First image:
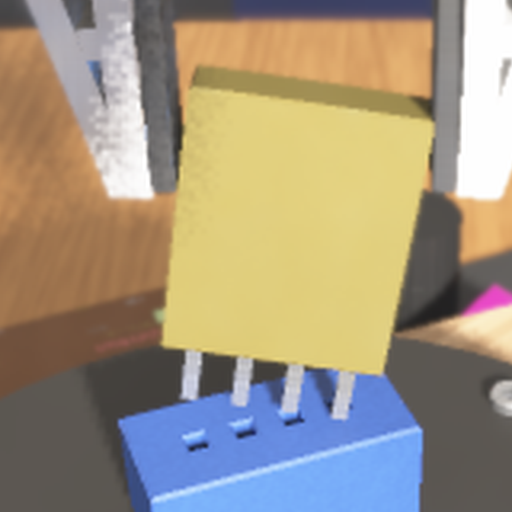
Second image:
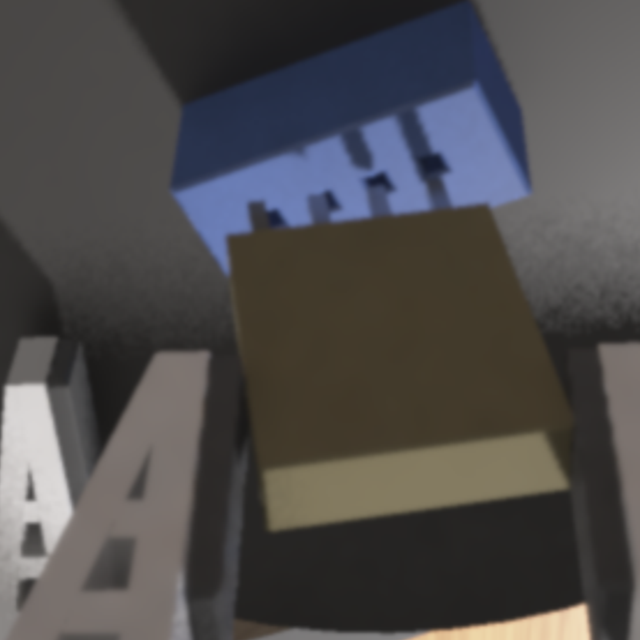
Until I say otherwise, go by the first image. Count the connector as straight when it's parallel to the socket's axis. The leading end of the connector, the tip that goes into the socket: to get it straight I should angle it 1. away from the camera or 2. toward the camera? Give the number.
1
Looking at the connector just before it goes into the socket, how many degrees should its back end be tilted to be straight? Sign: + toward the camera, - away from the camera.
+4°
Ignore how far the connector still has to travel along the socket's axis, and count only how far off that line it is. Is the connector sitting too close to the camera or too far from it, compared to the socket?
Too far
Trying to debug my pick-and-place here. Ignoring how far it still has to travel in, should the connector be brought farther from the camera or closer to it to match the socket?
Closer
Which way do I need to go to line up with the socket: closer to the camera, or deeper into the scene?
Closer to the camera.
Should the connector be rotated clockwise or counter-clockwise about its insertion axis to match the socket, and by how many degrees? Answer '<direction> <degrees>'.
counter-clockwise 22
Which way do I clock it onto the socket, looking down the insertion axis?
Counterclockwise
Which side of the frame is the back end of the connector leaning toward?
Right
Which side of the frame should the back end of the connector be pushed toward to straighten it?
Left
